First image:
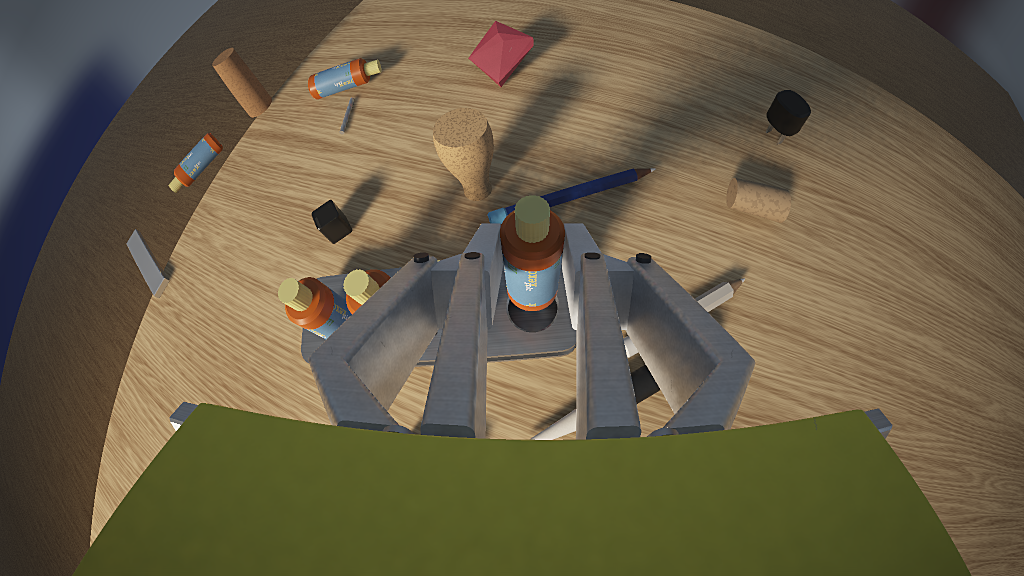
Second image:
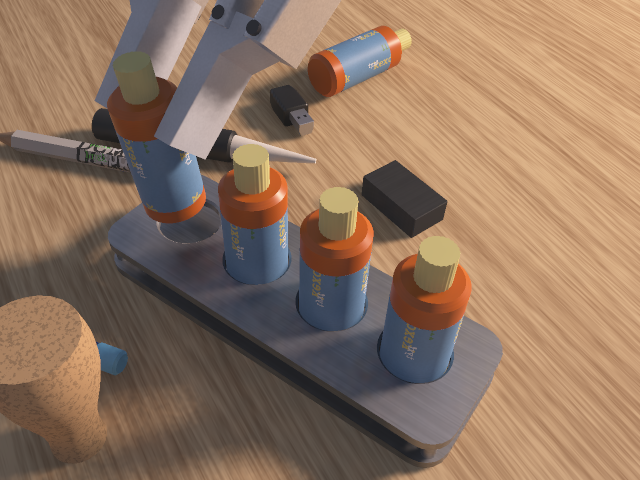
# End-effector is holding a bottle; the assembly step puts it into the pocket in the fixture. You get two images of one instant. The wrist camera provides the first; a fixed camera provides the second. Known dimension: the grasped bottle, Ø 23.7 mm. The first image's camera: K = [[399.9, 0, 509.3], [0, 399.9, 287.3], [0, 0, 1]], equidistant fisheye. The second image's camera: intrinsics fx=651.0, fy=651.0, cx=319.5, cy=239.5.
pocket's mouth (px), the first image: (532, 306)
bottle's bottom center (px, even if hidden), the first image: (532, 289)
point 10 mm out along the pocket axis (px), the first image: (531, 300)
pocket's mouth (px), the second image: (189, 219)
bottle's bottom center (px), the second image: (176, 204)
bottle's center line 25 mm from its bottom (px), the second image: (161, 155)
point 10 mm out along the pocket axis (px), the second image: (186, 201)
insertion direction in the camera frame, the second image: [-0.03, 0.68, 0.73]
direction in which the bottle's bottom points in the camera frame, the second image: [0.05, 0.66, 0.75]
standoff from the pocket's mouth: 12 mm
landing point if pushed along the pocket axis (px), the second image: (180, 225)
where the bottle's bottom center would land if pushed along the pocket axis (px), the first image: (533, 297)
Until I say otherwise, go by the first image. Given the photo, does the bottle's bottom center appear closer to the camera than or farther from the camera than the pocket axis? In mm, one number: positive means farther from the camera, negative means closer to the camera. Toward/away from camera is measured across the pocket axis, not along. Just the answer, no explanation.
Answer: 5
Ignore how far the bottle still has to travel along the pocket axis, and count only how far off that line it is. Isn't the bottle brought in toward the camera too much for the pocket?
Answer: No
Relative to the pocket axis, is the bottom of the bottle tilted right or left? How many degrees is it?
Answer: 3° left
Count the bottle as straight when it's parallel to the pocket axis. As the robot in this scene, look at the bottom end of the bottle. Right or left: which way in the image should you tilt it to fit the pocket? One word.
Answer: right
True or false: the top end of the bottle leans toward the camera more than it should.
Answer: False
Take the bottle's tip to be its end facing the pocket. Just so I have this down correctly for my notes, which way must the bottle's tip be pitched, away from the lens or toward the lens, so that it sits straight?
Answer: Away
